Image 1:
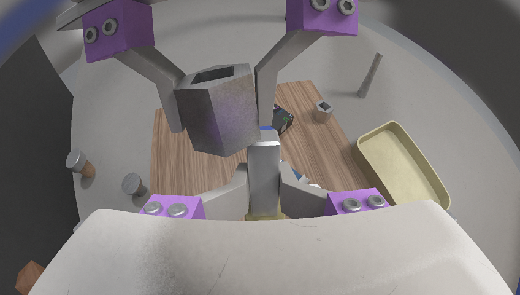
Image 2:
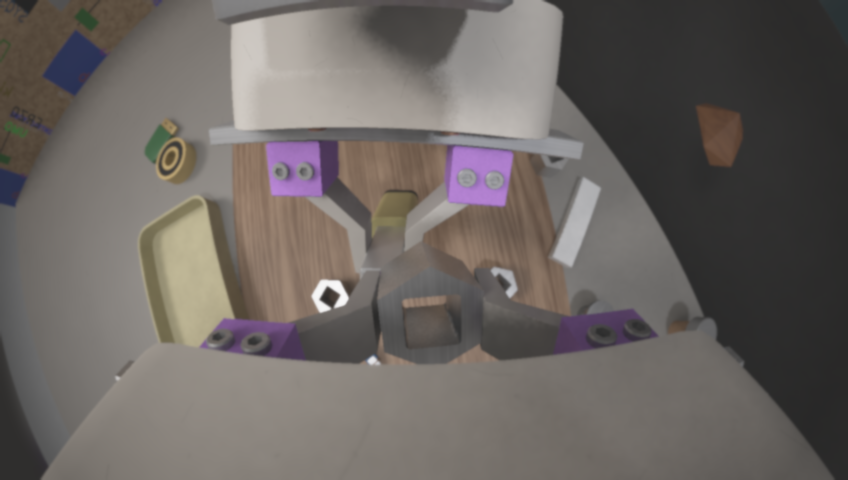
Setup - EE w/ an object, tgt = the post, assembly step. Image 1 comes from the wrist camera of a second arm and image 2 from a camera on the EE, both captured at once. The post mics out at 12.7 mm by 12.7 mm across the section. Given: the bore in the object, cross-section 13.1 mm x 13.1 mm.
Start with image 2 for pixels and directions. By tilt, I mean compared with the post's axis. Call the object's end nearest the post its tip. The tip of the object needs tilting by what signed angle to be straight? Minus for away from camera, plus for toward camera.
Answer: +9°
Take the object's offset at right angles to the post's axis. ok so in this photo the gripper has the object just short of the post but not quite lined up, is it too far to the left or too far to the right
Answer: too far to the right
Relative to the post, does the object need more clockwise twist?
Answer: Yes.
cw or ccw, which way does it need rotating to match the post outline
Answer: cw
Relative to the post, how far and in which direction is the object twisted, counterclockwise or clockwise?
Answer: It's twisted 4° counterclockwise.
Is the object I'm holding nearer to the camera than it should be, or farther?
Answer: It's nearer than it should be.
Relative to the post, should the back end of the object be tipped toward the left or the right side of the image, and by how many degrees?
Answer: Toward the left side, 4 degrees
